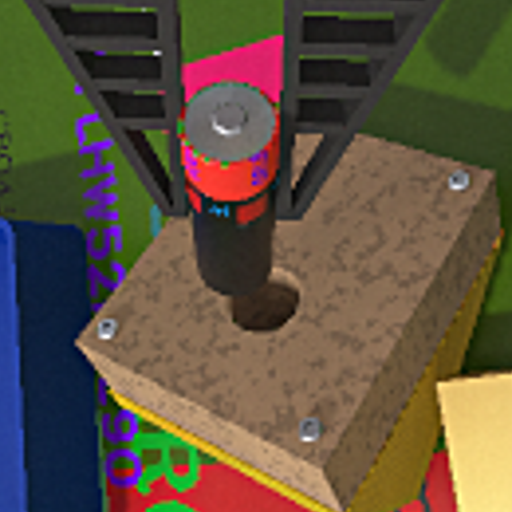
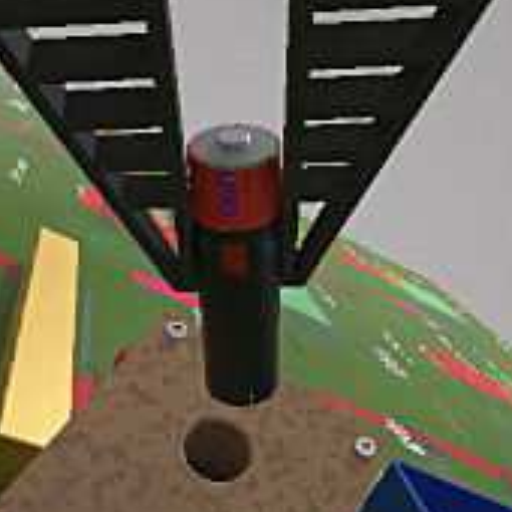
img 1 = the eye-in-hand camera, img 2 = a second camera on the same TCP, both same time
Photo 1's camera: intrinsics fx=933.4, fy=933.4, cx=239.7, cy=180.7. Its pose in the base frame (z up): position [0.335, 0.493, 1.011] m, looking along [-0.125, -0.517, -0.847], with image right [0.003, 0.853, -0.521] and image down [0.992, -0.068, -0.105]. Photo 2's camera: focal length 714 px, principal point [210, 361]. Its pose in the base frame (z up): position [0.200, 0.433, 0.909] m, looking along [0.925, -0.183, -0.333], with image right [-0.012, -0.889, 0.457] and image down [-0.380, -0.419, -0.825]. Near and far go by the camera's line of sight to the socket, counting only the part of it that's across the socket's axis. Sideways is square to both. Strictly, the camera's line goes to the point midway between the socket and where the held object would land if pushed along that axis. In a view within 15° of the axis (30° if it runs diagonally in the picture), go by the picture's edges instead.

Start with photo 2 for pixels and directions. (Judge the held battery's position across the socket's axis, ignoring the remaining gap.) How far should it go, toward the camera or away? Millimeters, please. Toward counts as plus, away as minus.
+4.4 mm
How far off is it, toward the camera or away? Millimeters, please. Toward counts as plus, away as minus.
-4.4 mm
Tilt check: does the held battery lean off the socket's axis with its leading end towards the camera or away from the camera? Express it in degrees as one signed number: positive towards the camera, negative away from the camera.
6
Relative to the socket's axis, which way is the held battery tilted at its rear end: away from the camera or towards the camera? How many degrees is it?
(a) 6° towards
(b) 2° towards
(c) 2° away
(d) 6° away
d
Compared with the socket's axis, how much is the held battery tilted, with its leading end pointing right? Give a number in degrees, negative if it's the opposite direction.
18
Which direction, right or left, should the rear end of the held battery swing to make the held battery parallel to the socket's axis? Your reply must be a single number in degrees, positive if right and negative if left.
18
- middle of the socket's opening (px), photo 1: [264, 299]
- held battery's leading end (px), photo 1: [235, 262]
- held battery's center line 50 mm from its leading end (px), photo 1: [229, 121]
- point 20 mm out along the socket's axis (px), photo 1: [238, 243]
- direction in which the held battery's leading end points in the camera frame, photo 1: [0.01, 0.47, 0.88]
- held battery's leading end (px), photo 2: [242, 381]
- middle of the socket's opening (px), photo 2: [218, 449]
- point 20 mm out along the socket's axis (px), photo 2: [240, 402]
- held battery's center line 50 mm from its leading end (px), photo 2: [233, 143]
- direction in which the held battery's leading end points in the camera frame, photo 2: [0.05, 0.72, 0.69]
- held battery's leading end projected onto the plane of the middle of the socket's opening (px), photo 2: [219, 430]
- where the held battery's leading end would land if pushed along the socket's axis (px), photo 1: [261, 318]
